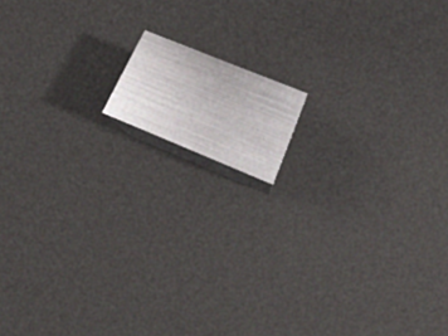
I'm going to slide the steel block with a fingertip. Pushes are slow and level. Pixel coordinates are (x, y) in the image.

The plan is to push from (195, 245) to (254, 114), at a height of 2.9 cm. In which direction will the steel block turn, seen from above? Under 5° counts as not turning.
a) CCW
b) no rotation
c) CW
a
